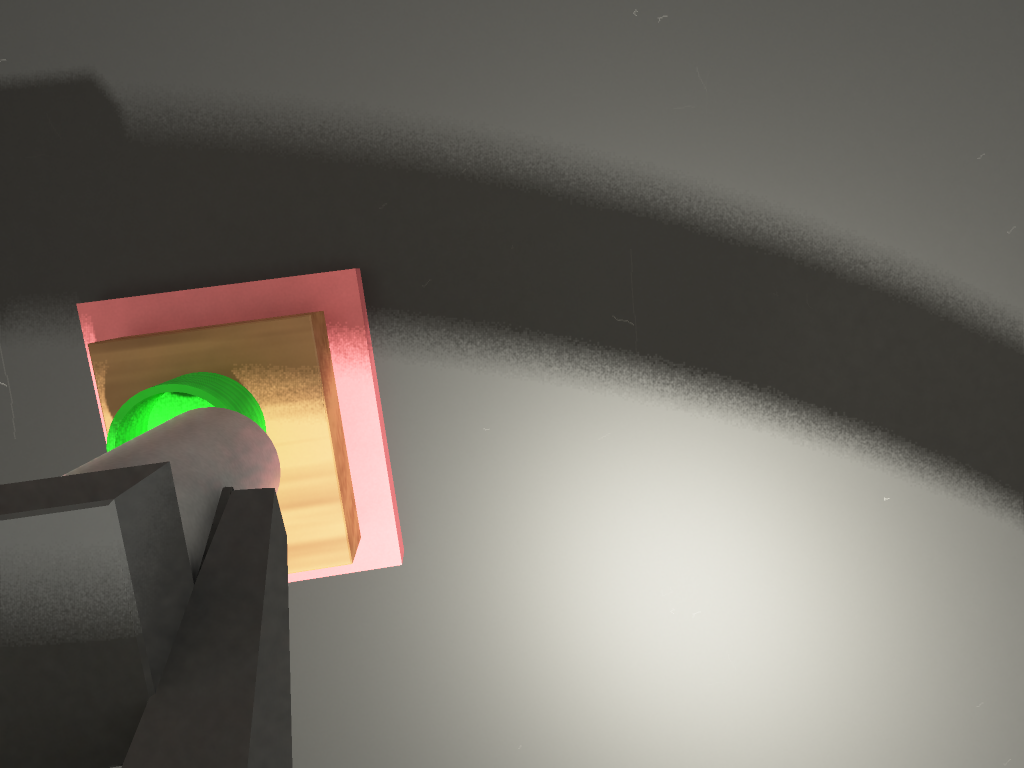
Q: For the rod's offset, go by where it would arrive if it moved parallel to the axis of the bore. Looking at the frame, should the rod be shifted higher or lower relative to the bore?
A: Lower
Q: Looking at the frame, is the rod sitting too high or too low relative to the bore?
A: Too high
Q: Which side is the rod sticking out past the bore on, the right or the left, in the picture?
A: right
